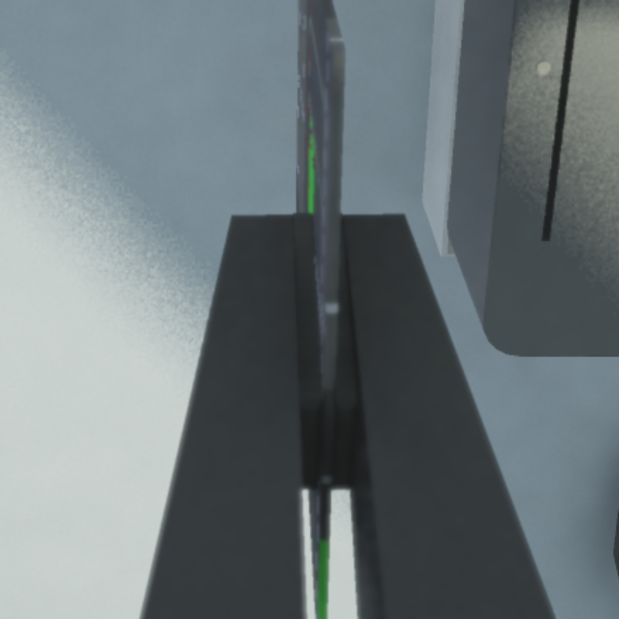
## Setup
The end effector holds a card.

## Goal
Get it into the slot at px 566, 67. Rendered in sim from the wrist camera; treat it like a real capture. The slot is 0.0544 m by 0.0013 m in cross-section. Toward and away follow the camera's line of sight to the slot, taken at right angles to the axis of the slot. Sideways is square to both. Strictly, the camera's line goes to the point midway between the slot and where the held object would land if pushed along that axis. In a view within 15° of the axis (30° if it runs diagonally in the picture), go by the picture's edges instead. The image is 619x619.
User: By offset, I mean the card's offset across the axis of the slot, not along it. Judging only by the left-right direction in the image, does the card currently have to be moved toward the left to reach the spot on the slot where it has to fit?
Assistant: No
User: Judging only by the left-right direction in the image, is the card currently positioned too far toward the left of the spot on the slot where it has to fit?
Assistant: Yes
